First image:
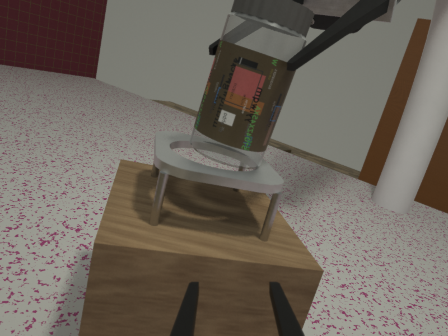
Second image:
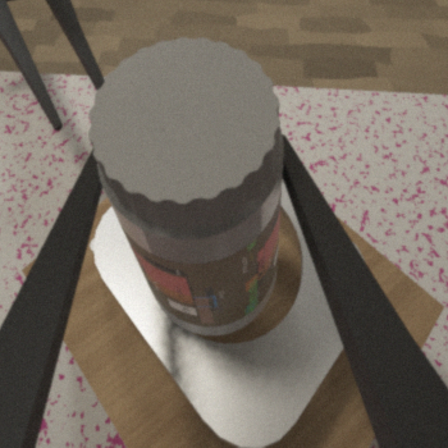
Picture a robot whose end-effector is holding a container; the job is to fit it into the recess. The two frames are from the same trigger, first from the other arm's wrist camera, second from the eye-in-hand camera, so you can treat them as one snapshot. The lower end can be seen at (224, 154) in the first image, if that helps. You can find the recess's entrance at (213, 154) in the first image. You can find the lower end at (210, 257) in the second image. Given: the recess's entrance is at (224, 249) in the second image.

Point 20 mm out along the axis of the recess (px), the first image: (221, 123)
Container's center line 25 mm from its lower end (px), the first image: (237, 115)
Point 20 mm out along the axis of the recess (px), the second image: (226, 225)
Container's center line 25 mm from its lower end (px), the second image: (205, 227)
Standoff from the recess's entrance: 1.8 mm
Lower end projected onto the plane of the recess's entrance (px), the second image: (210, 259)
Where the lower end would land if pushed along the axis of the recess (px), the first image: (223, 157)

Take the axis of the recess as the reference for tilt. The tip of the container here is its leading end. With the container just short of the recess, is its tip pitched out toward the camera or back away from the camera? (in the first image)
Back away from the camera

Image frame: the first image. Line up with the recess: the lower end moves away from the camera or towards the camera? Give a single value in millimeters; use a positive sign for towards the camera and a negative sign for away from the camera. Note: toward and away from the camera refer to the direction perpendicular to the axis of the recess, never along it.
0.4

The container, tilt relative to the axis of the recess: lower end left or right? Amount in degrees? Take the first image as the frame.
4° left

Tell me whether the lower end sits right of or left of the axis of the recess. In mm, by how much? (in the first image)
6.2 mm right
